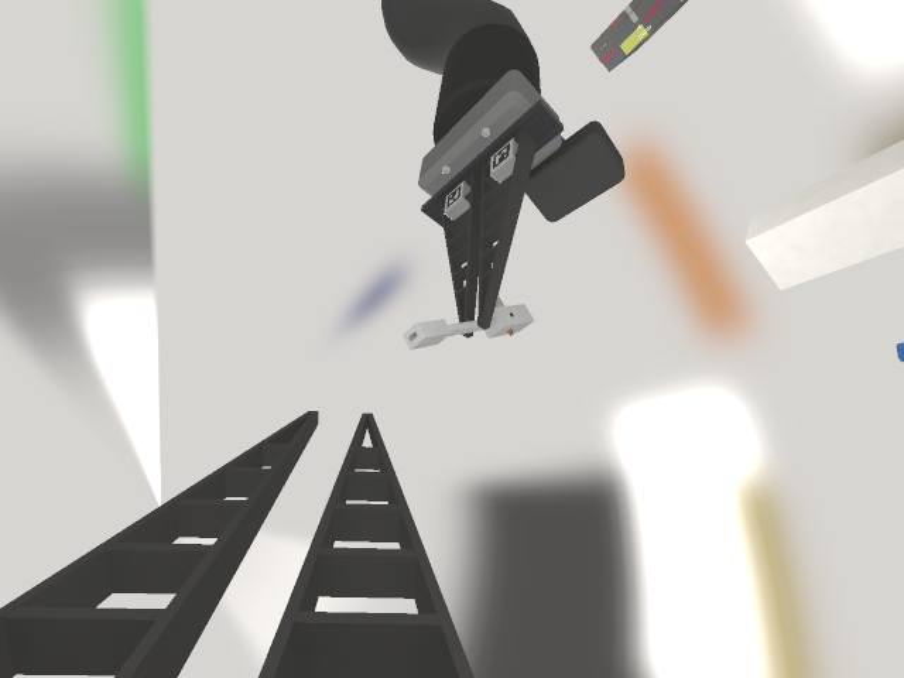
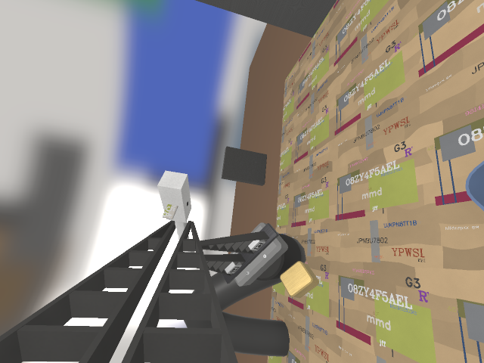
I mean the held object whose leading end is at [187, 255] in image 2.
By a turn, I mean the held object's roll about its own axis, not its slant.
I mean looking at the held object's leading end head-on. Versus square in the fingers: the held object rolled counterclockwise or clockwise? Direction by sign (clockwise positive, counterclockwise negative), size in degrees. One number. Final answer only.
-9
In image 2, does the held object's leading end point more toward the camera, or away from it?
Away
